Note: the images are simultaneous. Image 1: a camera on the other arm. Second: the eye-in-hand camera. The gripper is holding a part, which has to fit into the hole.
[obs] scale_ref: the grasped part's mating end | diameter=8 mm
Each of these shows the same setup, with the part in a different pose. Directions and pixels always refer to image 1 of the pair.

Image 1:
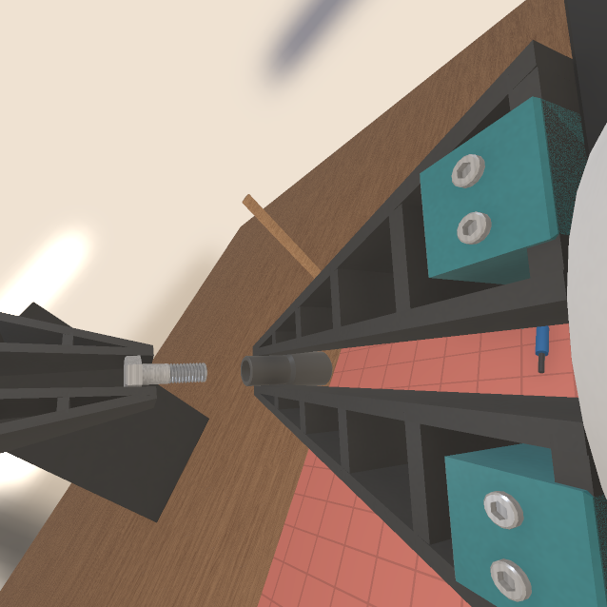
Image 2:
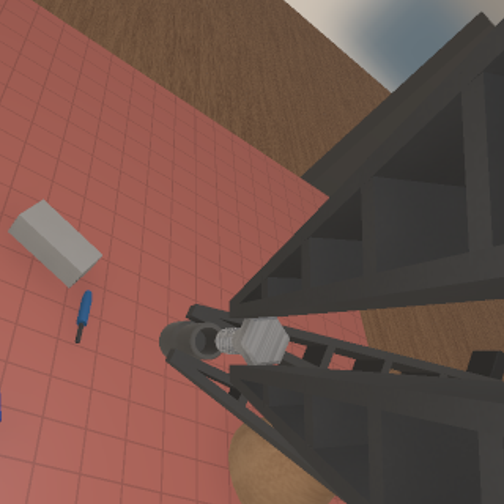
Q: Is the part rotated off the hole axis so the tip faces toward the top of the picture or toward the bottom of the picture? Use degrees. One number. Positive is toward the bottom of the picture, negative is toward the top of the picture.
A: 0
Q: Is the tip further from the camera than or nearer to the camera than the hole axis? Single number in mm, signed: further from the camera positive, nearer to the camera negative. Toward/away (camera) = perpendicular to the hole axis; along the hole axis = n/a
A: 0.0
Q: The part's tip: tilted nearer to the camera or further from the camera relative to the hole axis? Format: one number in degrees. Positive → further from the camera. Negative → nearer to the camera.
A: 0

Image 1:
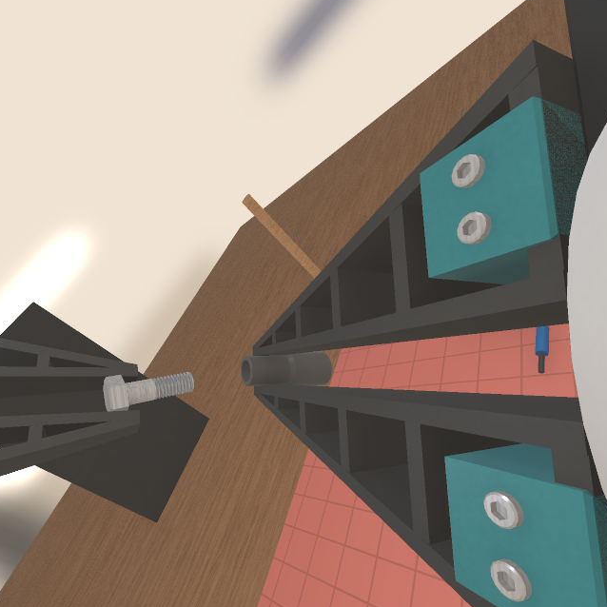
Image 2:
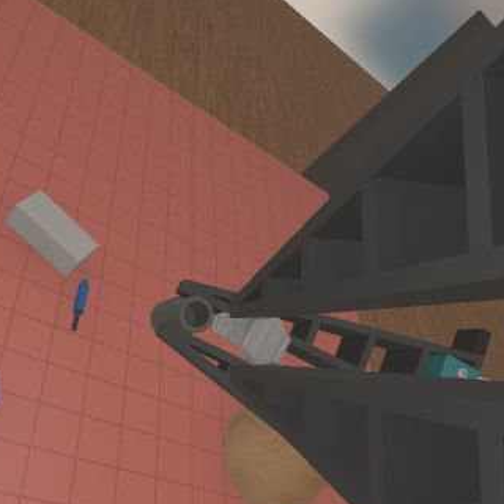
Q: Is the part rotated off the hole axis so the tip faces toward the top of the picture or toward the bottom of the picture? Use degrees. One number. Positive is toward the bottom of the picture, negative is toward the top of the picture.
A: -8
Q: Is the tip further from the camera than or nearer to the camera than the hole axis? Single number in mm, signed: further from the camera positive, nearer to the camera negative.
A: -2.8
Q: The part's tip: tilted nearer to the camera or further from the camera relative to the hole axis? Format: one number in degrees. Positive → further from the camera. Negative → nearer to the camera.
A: 8
